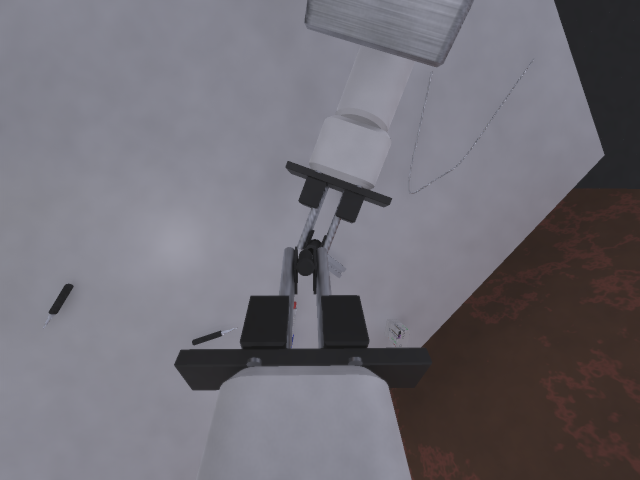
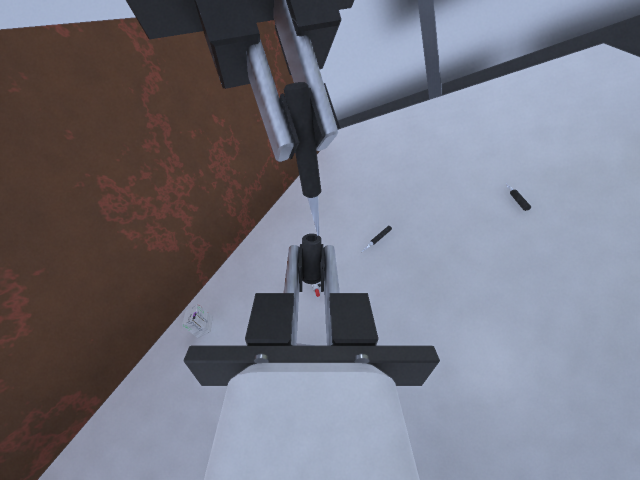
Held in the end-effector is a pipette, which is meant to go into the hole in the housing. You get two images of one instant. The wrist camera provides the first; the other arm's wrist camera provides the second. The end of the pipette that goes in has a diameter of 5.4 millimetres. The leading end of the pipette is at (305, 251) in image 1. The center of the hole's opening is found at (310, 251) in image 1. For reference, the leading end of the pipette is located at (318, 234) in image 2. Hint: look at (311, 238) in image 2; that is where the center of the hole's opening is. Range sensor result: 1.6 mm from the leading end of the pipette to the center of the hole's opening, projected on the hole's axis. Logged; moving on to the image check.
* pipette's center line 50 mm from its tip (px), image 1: (305, 261)
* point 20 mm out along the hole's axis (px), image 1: (306, 256)
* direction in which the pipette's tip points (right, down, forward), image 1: [-0.03, -0.05, 1.00]
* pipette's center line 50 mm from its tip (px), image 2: (303, 138)
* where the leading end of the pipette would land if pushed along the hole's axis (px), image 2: (318, 237)
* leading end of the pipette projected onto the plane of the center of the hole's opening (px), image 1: (305, 251)
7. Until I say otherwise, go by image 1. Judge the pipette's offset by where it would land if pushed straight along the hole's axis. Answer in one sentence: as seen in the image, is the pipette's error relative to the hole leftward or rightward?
Its error is leftward.
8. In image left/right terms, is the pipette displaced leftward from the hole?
Yes
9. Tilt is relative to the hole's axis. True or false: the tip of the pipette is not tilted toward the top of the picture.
True
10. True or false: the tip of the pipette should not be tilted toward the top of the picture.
False
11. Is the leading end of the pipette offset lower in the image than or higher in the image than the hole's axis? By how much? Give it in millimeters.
0 mm
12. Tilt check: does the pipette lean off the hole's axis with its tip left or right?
left
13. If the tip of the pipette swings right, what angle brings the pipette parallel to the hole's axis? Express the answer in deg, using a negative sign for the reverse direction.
10
